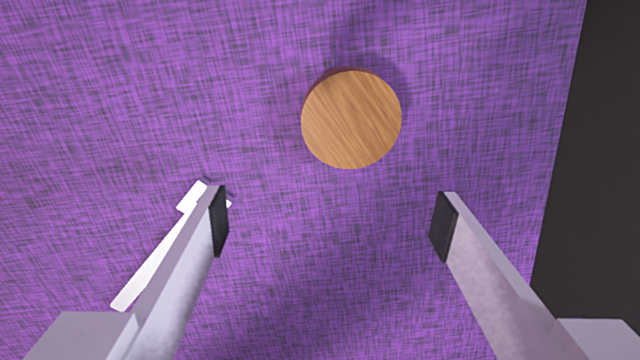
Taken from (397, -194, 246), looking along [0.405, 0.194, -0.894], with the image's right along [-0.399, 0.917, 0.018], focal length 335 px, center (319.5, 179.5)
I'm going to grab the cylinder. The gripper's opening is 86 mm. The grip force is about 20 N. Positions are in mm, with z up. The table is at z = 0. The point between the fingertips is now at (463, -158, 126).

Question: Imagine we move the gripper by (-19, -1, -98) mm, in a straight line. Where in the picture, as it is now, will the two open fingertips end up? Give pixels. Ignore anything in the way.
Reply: (268, 106) and (398, 111)

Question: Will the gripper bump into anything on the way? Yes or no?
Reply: No

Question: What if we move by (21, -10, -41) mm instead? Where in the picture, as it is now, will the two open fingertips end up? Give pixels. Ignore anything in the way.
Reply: (215, 193) and (372, 197)

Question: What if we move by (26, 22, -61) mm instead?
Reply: (271, 201) and (408, 205)

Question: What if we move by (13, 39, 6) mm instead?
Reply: (301, 268) and (494, 272)

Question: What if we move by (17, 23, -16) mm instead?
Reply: (270, 234) and (443, 238)

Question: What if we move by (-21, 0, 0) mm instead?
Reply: (243, 166) and (459, 173)

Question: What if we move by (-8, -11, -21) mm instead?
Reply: (219, 163) and (406, 169)

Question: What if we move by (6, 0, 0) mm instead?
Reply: (223, 220) and (424, 225)

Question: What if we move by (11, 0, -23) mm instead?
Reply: (232, 200) and (405, 205)
